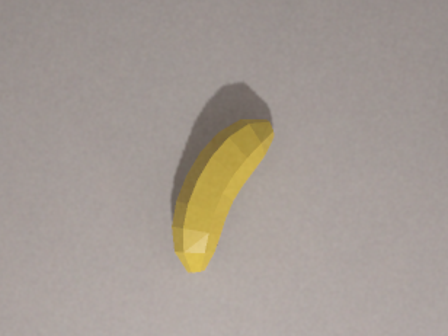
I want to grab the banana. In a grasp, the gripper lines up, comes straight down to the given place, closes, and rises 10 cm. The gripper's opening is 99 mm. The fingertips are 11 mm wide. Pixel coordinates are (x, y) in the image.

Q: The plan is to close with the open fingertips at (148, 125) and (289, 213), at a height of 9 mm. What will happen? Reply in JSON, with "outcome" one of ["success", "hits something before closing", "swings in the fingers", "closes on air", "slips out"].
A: {"outcome": "success"}
